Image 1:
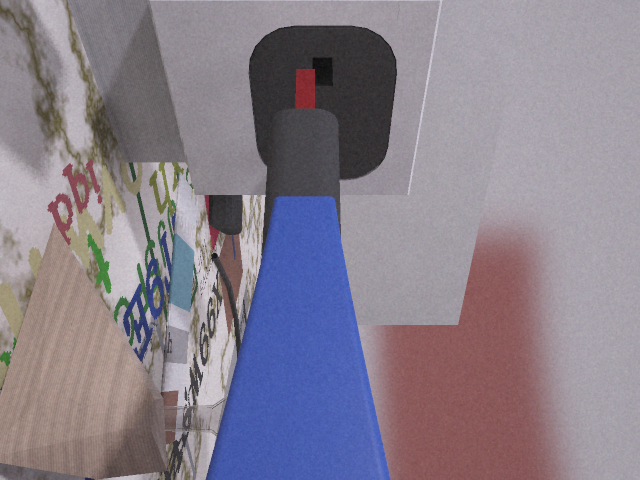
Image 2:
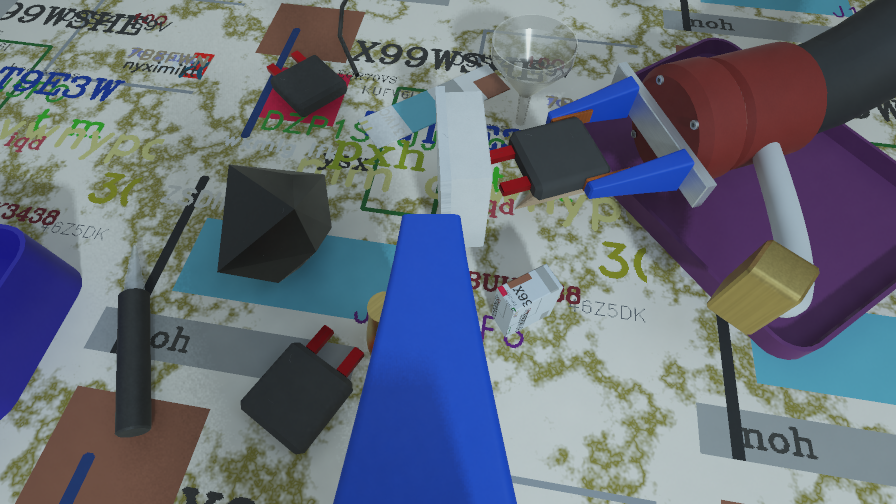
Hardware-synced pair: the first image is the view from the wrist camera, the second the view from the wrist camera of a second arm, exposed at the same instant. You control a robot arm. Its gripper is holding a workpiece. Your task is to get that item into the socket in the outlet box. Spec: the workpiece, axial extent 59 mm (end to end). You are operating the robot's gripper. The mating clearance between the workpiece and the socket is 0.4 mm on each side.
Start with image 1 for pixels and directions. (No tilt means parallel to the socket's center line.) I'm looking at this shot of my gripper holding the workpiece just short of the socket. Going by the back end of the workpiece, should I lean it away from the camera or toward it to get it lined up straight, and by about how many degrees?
Toward the camera, 15°
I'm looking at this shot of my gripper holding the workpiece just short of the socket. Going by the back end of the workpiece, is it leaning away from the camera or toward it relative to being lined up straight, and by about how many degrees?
Away from the camera, 15°
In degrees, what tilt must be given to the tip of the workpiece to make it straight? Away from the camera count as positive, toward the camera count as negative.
+15°
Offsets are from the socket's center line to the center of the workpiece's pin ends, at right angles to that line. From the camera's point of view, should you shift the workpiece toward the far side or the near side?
The far side
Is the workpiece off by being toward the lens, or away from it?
Toward the lens, 2.8 mm.
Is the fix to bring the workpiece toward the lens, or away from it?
Away from the lens, 2.8 mm.
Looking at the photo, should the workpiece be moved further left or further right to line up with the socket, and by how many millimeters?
Further right, 3.7 mm
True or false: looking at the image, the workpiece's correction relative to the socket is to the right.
True
